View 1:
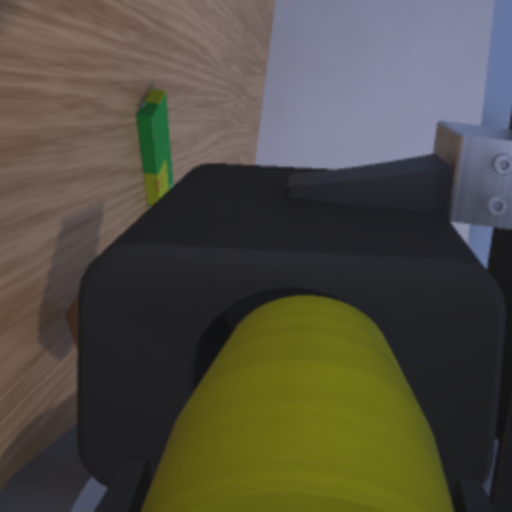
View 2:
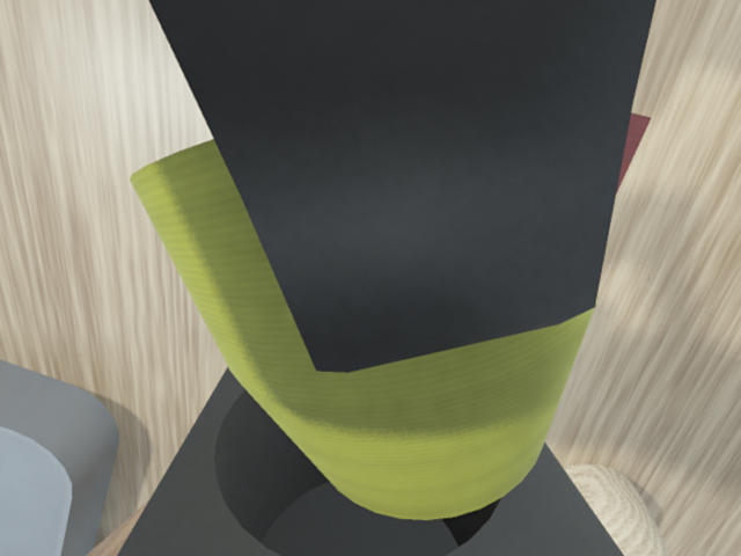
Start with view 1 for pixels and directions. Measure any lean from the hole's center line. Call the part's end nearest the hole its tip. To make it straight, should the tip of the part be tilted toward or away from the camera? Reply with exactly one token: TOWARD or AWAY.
AWAY

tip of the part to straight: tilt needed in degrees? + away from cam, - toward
+14°

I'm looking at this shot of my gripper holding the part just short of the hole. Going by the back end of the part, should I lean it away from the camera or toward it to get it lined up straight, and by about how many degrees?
Toward the camera, 14°

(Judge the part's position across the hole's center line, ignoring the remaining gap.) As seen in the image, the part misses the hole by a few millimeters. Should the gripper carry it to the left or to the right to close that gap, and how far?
To the left, 2.3 mm

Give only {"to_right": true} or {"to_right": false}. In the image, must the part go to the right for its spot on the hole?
{"to_right": false}

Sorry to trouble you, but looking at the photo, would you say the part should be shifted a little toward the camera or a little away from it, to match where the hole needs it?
away
